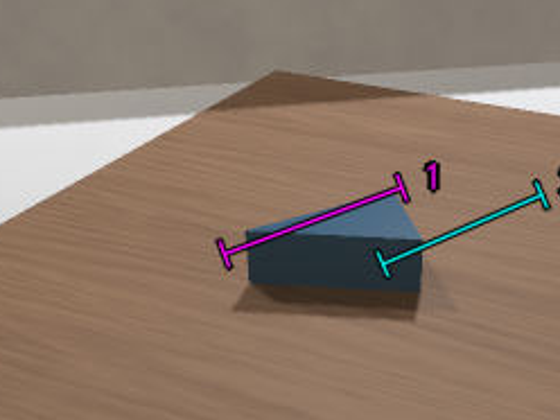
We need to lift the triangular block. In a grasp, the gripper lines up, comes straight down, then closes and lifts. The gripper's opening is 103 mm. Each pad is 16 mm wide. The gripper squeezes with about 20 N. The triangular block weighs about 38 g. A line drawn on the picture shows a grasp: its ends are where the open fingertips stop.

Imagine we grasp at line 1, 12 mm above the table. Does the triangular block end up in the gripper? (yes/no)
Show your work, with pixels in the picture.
Open fingertips: (224, 254) and (401, 187)
Way in: clear.
Between the pads: nothing. They close 2 mm to the side of it.
Answer: no
